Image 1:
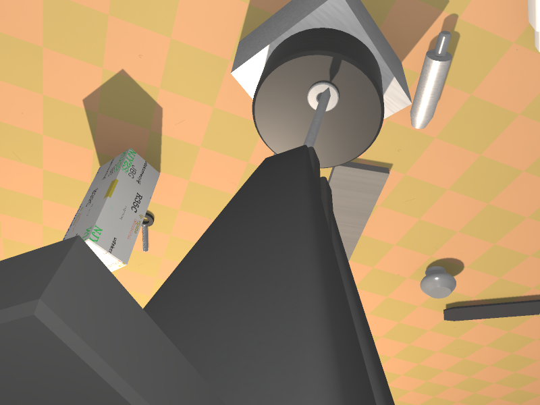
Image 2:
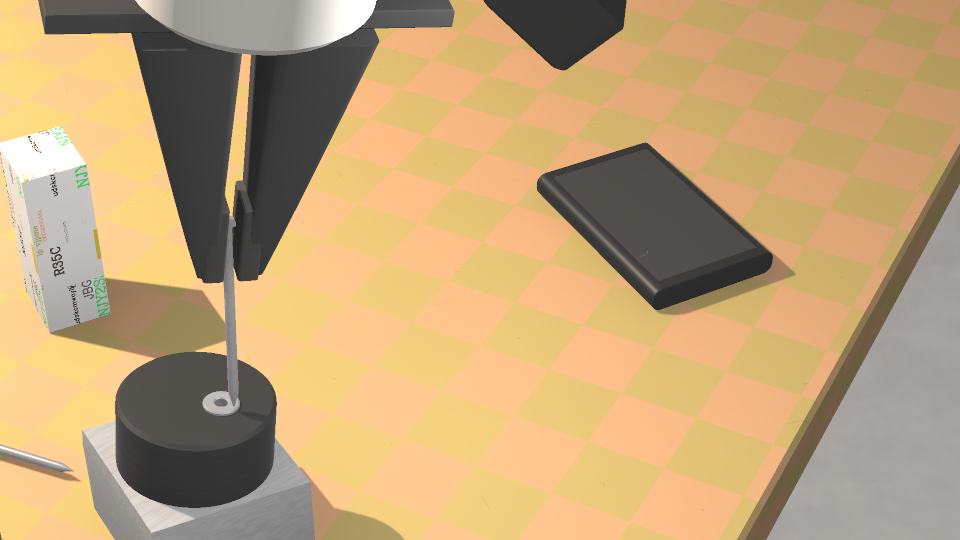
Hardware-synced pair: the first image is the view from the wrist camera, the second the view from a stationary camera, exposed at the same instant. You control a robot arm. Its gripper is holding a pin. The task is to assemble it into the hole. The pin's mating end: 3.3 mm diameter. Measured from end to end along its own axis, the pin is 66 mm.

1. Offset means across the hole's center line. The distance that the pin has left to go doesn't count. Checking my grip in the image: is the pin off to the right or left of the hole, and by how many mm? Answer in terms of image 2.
Right, 4 mm

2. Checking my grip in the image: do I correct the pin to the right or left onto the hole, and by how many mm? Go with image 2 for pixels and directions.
Left, 4 mm

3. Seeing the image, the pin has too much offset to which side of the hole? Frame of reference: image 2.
The right

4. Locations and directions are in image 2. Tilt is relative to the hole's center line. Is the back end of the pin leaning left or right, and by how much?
Left, 4°

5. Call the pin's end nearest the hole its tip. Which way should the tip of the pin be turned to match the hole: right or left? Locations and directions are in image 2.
Left

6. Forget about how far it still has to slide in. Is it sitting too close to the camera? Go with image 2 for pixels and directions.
Yes

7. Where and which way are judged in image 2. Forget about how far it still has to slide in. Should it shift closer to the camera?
No

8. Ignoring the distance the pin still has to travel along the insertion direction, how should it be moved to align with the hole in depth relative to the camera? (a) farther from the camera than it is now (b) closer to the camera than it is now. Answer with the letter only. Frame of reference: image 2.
a

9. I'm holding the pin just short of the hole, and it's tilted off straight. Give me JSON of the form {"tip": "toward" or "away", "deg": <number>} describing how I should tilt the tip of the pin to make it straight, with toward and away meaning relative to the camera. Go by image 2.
{"tip": "away", "deg": 8}

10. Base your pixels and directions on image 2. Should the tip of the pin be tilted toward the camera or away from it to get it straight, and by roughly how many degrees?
Away from the camera, 8°

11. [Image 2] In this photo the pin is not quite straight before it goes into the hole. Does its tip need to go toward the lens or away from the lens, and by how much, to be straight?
Away from the lens, 8°
